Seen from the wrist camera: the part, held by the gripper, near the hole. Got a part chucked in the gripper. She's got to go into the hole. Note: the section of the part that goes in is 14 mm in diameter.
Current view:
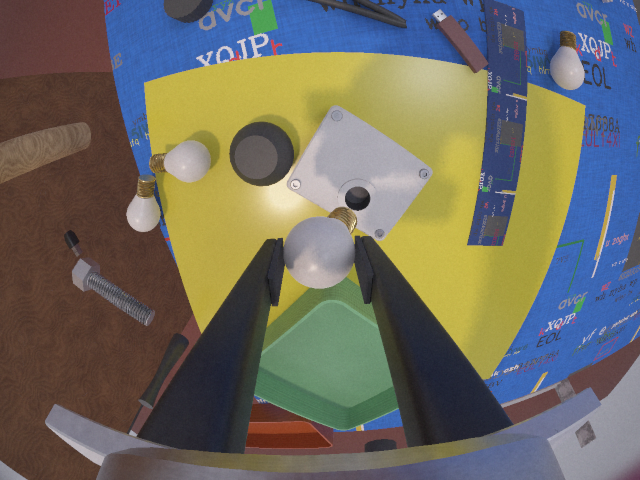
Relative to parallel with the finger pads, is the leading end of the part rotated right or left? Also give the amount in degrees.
24° right
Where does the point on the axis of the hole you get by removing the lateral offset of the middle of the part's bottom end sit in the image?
(362, 220)
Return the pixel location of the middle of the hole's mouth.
(357, 198)
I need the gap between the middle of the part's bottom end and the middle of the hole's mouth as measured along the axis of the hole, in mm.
33.8
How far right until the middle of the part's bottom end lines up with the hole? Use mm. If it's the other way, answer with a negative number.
8.6
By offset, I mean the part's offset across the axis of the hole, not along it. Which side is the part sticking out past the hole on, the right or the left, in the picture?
left
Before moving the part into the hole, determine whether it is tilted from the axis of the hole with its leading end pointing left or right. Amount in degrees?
20° right
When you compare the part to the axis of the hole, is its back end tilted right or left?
Left
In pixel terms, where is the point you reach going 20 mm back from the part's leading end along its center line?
(329, 239)
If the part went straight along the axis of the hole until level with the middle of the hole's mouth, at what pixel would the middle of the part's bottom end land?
(343, 197)
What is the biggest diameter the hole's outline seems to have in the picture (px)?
26
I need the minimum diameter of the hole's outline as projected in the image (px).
24
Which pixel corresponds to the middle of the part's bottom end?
(344, 219)
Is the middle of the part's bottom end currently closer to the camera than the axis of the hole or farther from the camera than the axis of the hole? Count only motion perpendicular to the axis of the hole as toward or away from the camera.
Closer
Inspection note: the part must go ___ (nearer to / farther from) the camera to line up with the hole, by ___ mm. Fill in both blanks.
Farther from, 2.0 mm
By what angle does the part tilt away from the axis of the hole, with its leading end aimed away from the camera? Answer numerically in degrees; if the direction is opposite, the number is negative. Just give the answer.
-1
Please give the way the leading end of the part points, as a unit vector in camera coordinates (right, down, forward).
[0.41, -0.50, 0.77]
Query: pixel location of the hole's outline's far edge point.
(359, 210)
